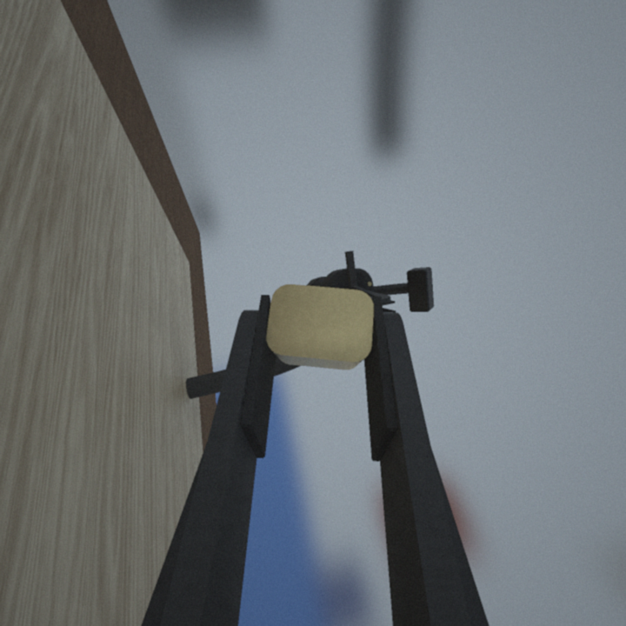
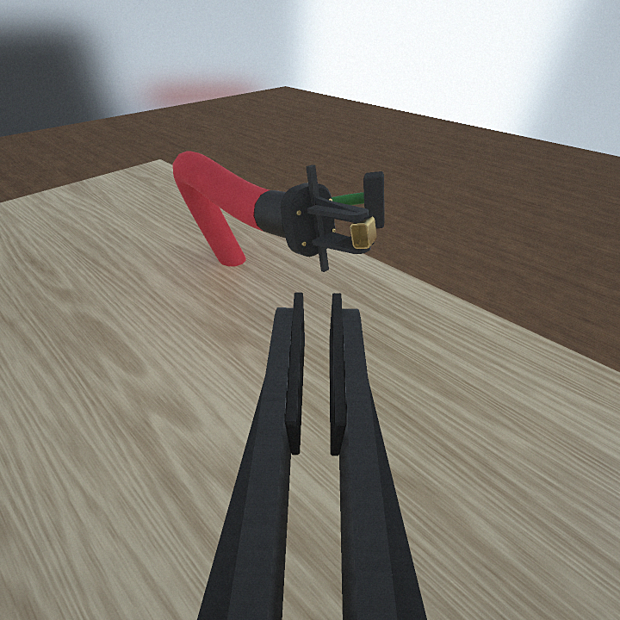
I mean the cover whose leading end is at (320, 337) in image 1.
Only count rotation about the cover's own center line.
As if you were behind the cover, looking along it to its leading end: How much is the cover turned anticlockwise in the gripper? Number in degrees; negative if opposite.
-4
